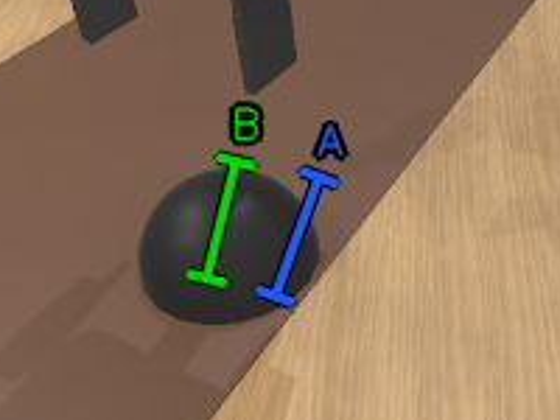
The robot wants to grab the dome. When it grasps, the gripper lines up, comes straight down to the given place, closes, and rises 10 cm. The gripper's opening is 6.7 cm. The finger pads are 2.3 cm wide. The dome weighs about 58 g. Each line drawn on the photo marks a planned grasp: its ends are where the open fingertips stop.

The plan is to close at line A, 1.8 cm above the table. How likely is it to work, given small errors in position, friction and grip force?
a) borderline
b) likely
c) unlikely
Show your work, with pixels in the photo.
Open fingertips: [275, 296] and [319, 177]
Way in: clear.
The fingers overlap it by 1.3 cm from their tips.
They meet a corner or a slope.
That's too steep for friction to hold.
Answer: c
